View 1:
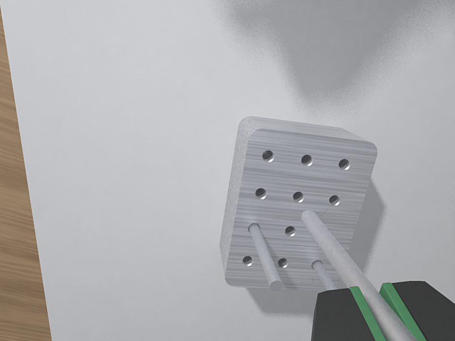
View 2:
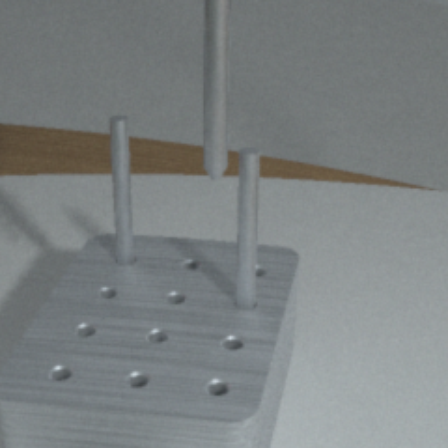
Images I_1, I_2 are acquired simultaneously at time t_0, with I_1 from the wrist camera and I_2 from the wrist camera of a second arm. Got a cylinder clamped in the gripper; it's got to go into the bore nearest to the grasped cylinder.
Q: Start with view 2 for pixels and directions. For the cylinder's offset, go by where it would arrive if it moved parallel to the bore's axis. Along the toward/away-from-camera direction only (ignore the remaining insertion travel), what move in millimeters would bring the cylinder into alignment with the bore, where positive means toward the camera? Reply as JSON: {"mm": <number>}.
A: {"mm": 4.9}

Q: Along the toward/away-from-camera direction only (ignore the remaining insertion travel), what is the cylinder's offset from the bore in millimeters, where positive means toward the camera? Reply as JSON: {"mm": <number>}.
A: {"mm": -4.9}
